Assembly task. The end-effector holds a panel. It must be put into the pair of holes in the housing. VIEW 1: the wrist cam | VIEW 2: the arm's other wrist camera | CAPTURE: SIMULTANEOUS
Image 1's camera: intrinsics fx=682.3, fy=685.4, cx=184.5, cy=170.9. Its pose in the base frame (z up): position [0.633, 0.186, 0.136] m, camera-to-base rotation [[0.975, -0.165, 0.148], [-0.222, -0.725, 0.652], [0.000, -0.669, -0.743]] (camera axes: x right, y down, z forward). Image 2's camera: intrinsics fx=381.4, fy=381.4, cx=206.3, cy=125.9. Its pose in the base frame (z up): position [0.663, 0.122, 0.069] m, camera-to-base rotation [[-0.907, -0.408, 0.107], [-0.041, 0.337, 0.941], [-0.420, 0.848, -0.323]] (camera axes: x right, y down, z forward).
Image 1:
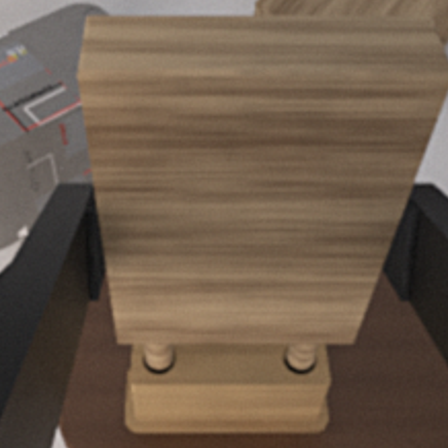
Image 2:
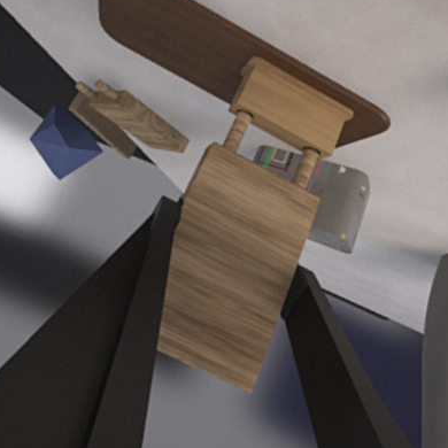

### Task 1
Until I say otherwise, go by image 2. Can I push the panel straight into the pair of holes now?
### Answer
Yes. It's lined up and straight, so push it straight in.
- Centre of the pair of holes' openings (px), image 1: [229, 358]
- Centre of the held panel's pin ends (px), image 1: [229, 358]
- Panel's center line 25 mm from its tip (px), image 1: [237, 283]
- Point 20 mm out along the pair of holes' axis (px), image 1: [235, 301]
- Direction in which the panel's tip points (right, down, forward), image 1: [0.00, 0.67, 0.74]
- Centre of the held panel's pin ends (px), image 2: [278, 133]
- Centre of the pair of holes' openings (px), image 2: [278, 132]
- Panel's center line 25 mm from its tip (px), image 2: [249, 201]
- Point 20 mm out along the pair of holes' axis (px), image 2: [256, 186]
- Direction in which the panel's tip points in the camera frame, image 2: [0.42, -0.85, 0.32]
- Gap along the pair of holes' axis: 0 mm
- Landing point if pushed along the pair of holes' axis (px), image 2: [278, 132]
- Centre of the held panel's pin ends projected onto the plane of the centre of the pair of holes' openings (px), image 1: [229, 358]
